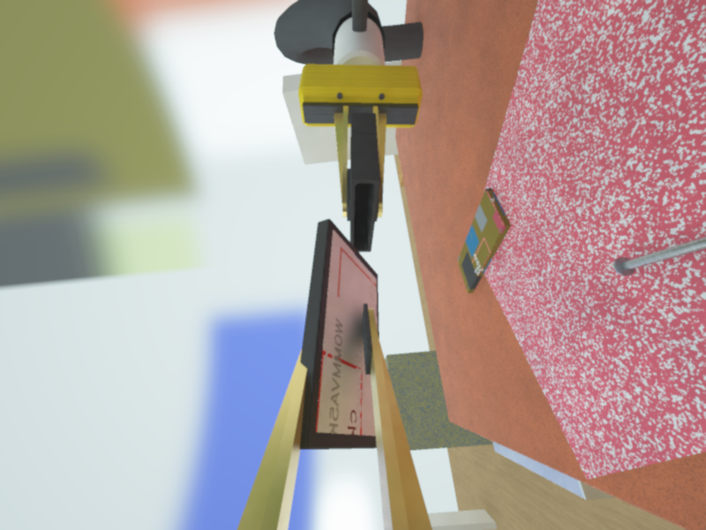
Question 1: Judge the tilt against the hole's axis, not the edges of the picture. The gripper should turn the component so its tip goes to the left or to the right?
So the tip goes to the left.
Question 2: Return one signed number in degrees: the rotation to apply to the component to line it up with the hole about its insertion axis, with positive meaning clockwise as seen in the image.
28.2
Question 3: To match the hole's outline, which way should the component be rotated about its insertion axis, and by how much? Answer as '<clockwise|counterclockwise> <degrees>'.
clockwise 28.2
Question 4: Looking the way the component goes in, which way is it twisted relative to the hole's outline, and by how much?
Counterclockwise, 28.2°
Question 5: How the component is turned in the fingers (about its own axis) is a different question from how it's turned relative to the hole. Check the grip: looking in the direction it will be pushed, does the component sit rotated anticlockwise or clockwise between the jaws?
It sits rotated anticlockwise between the jaws.
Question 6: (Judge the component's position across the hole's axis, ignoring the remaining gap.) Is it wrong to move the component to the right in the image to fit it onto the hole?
No
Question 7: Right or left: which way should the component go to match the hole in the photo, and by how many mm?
Right, 7 mm
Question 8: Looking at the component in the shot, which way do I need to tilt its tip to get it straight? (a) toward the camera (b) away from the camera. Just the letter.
a
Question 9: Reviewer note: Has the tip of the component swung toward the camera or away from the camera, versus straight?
The tip has swung 2.2° away from the camera.
